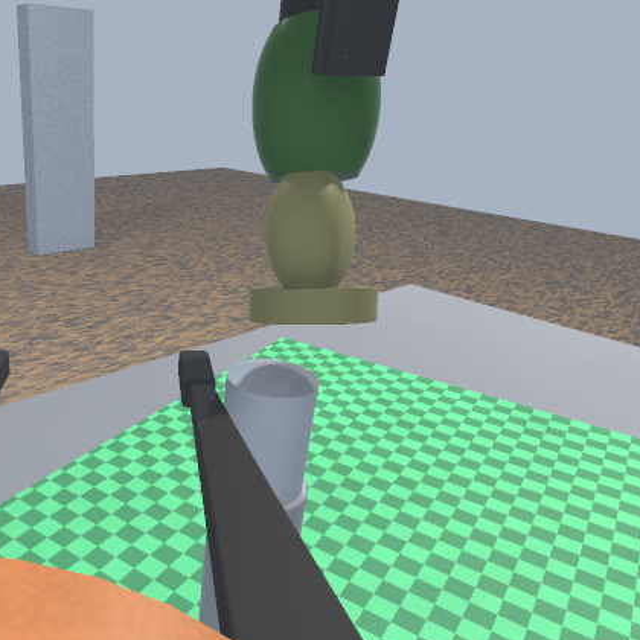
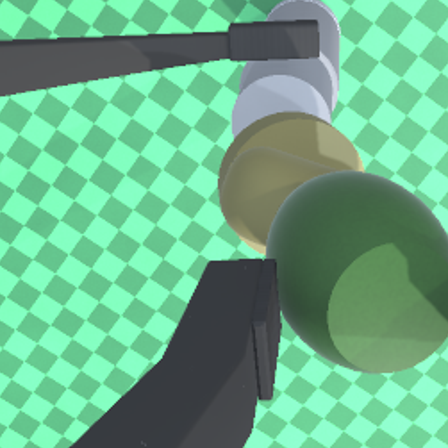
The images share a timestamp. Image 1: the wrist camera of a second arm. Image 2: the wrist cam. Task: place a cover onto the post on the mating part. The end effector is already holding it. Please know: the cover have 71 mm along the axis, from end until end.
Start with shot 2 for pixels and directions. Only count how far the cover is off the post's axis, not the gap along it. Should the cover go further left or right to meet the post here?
left

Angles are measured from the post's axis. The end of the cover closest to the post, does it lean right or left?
It leans left.

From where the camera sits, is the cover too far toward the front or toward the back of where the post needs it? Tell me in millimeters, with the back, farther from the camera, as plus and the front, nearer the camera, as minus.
+7.9 mm

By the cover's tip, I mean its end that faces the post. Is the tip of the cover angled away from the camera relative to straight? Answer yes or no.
yes

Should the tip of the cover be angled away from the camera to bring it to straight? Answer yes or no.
no

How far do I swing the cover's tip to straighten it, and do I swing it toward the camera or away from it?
7.1°, toward the camera
